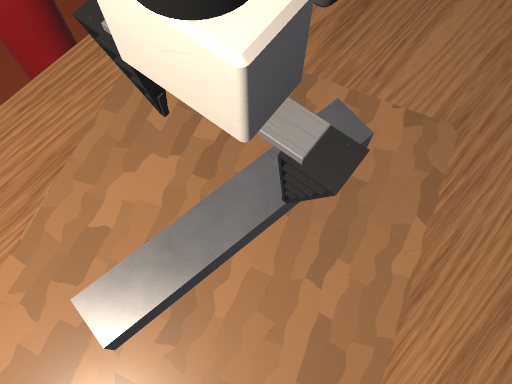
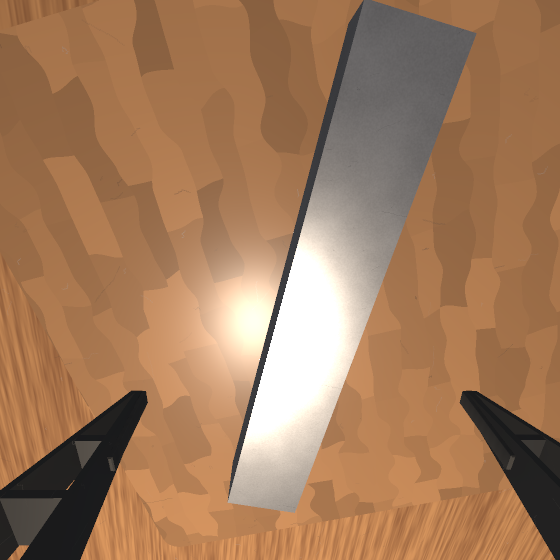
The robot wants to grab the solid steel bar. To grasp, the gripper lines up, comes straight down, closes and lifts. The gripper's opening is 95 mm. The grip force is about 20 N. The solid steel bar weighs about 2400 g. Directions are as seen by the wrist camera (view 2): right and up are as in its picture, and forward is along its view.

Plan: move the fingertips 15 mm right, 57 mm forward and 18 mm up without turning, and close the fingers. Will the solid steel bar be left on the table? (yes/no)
yes
